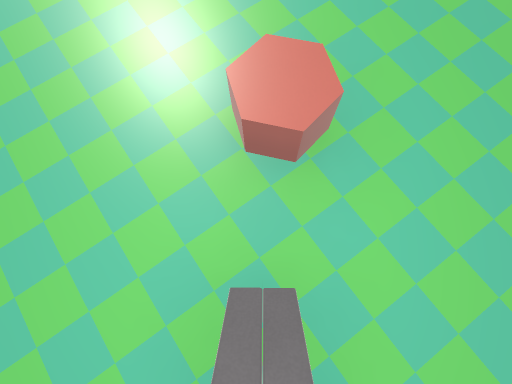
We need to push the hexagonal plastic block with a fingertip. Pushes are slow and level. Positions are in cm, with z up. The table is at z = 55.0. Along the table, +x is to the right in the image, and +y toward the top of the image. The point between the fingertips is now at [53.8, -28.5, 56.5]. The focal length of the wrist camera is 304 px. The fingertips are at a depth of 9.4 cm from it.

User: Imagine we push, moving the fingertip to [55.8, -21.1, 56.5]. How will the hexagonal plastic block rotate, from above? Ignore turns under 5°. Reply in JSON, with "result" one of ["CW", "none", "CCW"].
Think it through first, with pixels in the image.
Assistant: The push goes from [262, 312] to [314, 105].
In the image, it goes mostly up.
The center of mass is at [281, 101].
The push's line passes right of the center of mass.
Pushing up, right of the center of mass, turns it counterclockwise.
Answer: {"result": "CCW"}

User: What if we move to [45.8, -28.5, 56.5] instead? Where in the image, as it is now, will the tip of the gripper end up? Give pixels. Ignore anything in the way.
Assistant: [8, 311]
